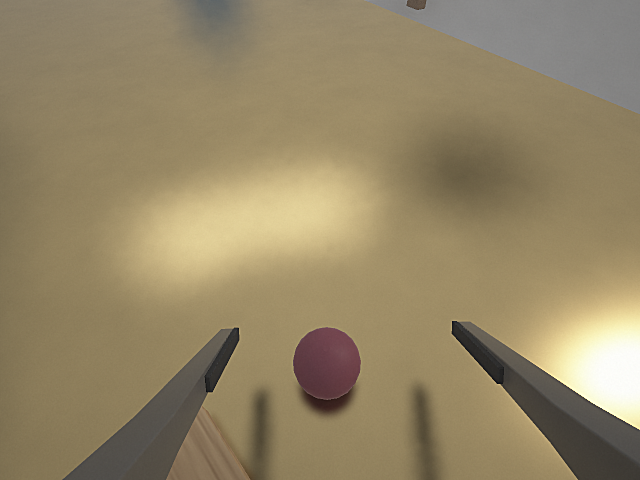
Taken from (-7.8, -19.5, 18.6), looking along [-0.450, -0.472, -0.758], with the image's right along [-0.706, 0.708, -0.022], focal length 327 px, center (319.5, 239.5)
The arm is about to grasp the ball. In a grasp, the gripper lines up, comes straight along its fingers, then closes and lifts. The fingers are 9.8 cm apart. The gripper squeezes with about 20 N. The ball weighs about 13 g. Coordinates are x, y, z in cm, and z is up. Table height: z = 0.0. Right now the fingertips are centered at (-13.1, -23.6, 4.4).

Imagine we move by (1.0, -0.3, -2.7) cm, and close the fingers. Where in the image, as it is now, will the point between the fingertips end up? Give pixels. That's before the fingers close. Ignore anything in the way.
(325, 362)

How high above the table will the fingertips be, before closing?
1.7 cm

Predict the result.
It's held firmly, and lifts cleanly.

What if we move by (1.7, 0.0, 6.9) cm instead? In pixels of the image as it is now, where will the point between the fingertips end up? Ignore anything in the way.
(313, 261)

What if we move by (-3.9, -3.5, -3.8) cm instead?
(343, 281)

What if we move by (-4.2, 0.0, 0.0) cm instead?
(400, 275)

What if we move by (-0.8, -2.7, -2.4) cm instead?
(318, 308)
